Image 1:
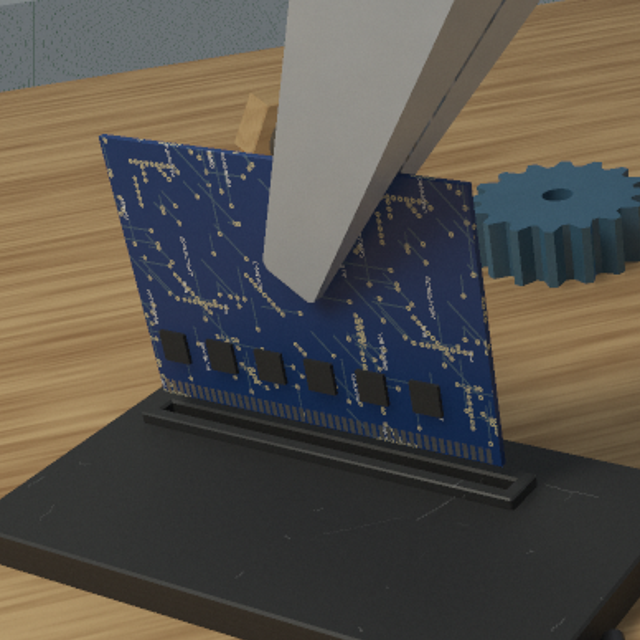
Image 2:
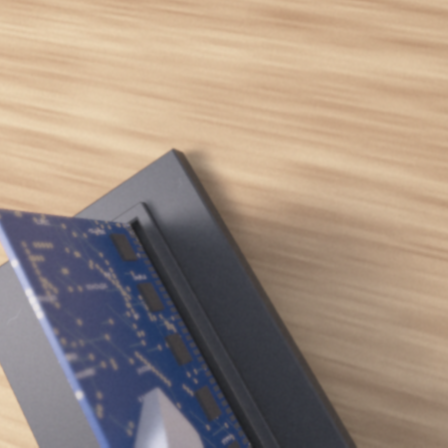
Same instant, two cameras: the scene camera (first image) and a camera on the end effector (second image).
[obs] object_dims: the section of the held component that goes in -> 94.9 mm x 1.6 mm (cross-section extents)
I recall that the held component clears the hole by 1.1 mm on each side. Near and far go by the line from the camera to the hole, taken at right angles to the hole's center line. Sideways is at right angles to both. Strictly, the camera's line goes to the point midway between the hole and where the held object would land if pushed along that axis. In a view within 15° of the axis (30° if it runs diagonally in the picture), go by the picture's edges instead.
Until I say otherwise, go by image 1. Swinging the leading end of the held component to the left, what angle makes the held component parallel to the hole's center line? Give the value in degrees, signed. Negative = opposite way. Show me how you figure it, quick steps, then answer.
Leading end at (325, 425)
50 mm back along its center line: (285, 220)
If it were straight, that would be at (286, 220)
The difference has a component of 0.9 px to the left
At about 4.81 px/mm, that's 0.9 / 4.81 = 0.2 mm
Its back end leans asin(0.2 / 50) = 0° that way
Answer: 0

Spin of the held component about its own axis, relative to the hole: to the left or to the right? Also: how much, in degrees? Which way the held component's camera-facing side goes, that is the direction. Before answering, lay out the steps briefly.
Across its leading end, its midline runs from (174, 391) to (494, 463)
Matched to the hole, that would run from (174, 391) to (494, 463)
So it's rolled about 0°
Answer: 0°
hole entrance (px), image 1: (328, 441)
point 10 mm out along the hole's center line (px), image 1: (320, 403)
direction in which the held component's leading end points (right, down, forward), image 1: [0.08, 0.83, 0.55]
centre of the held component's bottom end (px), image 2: (215, 386)
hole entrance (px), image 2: (219, 383)
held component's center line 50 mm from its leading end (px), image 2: (137, 429)
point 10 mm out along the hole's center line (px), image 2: (208, 390)
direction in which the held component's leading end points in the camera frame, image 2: [0.29, 0.14, 0.95]
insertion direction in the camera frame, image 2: [0.28, 0.14, 0.95]
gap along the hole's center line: 4.2 mm
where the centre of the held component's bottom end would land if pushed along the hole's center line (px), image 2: (219, 384)
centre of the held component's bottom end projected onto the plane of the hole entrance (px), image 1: (328, 441)
